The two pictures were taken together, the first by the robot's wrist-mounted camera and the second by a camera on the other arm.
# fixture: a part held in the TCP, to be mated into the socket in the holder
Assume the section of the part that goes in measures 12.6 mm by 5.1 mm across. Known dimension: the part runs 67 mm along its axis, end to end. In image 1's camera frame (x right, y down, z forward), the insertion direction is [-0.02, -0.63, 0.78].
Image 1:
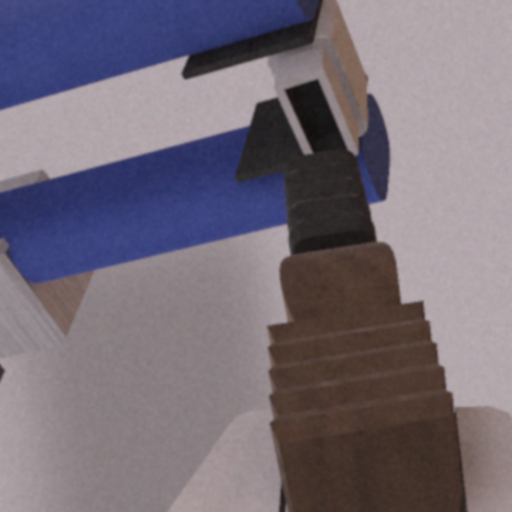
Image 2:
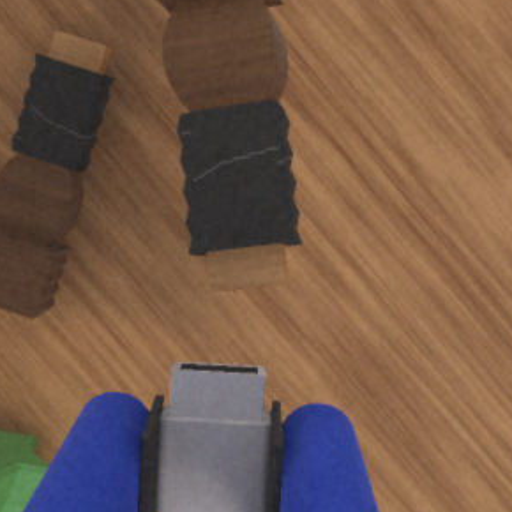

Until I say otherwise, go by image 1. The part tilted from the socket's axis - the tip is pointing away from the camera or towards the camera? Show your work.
If it were straight, the part would be seen about 35° from end-on
It's seen about 23° from end-on
Its tail end leans 35 - 23 = 12° towards the camera, so its tip points away from the camera
Answer: away

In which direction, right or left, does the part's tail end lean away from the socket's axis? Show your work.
Tip at (324, 196)
50 mm back along its center line: (358, 400)
If it were straight, that would be at (312, 476)
The difference has a component of 40.7 px right
At about 10.06 px/mm, that's 40.7 / 10.06 = 4.0 mm
Its tail end leans asin(4.0 / 50) = 5° that way, so its tip points left
Answer: right

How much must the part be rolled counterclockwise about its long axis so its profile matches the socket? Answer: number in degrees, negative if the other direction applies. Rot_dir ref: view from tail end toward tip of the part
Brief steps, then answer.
Across its tip, its midline runs from (308, 199) to (341, 194)
Matched to the socket, that would run from (309, 202) to (340, 190)
So it's rolled about 13° clockwise
Answer: 13

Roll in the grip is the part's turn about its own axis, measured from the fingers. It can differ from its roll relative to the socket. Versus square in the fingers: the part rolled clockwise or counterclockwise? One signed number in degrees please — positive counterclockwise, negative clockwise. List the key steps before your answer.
Across its tip, its midline runs from (308, 199) to (341, 194)
Square in the fingers, that would run from (307, 197) to (341, 195)
So it's rolled about 6° counterclockwise
Answer: 6

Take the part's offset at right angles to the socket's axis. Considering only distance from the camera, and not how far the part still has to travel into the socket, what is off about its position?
It is too far from the camera

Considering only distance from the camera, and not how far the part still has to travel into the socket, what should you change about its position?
Move it closer to the camera
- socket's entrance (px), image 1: (316, 120)
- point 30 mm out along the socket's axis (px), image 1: (309, 242)
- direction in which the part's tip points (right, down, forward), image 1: [-0.12, -0.46, 0.88]
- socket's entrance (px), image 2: (219, 368)
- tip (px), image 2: (250, 287)
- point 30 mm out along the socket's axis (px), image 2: (228, 190)
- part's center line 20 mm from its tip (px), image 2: (238, 170)
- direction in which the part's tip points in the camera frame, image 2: [0.10, 0.99, -0.09]
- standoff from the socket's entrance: 13.9 mm
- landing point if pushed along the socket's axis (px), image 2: (245, 370)
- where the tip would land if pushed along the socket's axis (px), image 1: (327, 144)

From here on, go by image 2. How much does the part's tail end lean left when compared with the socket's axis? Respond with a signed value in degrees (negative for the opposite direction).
9

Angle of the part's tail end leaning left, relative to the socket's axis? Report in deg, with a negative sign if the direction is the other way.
9

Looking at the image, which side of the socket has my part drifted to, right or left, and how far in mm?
Right, 4.4 mm

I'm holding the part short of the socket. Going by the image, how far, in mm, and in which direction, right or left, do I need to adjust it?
4.4 mm, left

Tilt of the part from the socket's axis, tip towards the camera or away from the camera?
towards

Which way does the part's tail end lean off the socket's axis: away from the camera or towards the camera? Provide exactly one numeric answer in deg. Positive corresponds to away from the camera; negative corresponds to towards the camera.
9

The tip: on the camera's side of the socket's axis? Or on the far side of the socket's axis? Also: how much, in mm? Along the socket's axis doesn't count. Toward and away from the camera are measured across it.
camera's side, 0.1 mm
